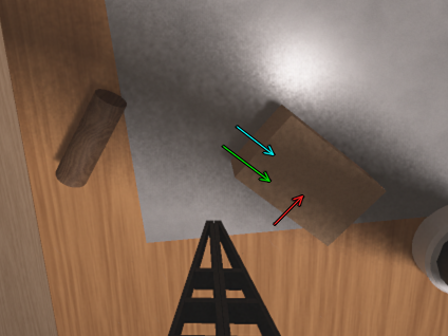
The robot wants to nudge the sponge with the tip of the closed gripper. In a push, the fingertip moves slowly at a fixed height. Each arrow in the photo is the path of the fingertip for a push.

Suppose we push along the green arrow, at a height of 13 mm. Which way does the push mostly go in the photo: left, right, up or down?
right

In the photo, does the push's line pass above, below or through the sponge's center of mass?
Below it

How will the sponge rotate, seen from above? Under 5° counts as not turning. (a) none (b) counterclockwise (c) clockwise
b
